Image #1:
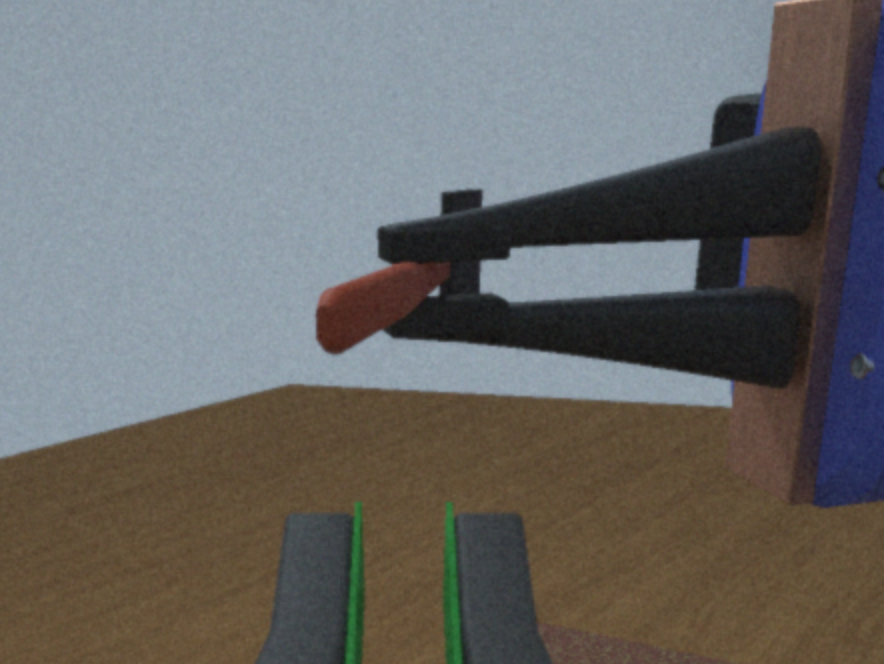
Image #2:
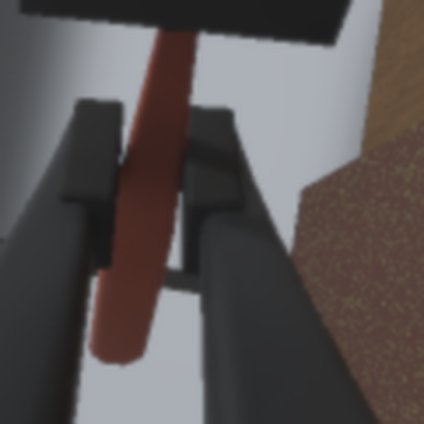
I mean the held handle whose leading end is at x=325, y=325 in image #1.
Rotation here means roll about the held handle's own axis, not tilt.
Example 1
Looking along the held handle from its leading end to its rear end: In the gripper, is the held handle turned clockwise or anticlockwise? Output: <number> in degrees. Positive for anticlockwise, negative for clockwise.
0.0
